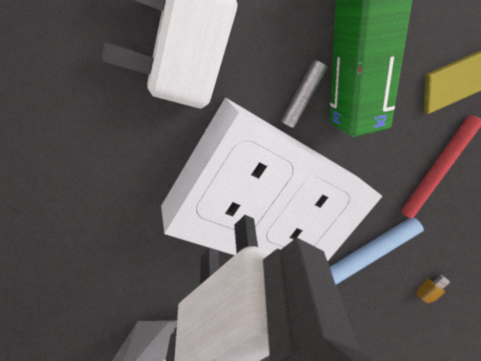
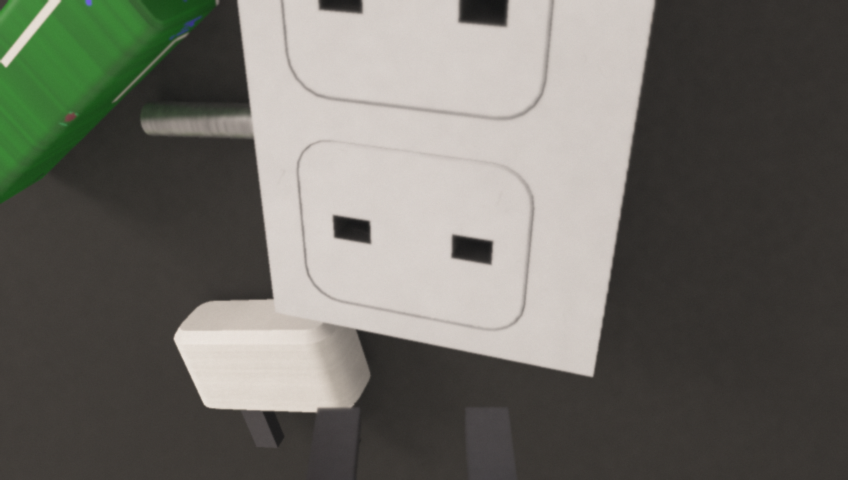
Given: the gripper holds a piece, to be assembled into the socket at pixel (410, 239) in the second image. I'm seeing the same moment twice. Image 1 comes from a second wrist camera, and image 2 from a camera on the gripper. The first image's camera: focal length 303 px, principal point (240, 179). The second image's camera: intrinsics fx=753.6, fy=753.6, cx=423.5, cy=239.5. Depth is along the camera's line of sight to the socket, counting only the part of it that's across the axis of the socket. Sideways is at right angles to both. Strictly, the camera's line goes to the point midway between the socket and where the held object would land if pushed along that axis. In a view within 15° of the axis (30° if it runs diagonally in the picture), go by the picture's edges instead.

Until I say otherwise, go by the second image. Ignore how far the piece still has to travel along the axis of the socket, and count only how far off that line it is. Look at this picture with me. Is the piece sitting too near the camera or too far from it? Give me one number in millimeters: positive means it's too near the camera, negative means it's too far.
-8.7 mm
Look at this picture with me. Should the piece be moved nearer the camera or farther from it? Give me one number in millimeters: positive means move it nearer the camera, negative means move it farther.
+8.7 mm
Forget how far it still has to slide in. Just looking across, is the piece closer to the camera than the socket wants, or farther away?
farther away
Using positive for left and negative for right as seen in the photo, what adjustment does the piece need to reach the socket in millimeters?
+13.5 mm
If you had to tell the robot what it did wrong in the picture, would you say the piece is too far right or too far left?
I'd say it's too far right.
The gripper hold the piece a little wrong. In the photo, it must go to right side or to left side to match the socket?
Left side
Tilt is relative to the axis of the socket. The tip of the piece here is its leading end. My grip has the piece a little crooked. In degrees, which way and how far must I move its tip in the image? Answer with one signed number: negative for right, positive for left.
-17°
